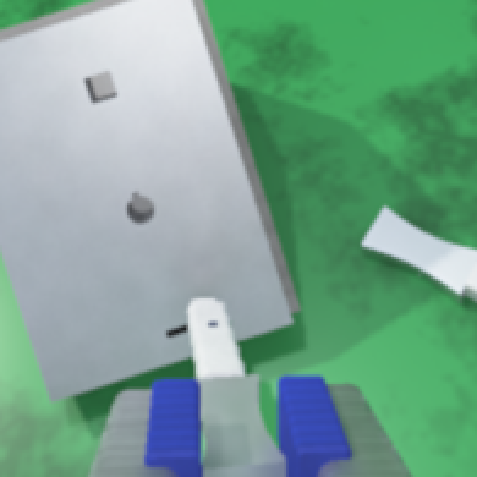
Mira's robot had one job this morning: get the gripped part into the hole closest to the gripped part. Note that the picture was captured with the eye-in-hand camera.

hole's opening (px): (179, 330)
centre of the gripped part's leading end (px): (203, 300)
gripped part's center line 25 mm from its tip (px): (216, 358)
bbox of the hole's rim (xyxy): [166, 323, 192, 337]
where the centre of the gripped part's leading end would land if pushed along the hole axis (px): (203, 295)
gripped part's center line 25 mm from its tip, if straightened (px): (206, 358)
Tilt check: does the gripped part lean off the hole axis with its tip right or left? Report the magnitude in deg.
4° left
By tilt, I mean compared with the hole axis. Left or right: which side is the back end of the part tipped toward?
Right
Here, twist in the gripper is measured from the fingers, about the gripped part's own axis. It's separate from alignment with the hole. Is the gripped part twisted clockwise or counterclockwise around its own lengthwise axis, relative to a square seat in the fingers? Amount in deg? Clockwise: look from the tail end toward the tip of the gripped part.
0°
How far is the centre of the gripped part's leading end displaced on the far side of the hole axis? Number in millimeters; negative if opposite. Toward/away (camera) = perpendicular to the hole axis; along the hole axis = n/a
-7.0
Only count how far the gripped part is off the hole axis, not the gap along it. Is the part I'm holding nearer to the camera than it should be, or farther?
It's nearer than it should be.
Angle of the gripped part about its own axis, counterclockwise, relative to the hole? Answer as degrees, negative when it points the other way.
-17
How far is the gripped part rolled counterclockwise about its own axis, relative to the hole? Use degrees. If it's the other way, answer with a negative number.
-17
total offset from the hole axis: 8.5 mm
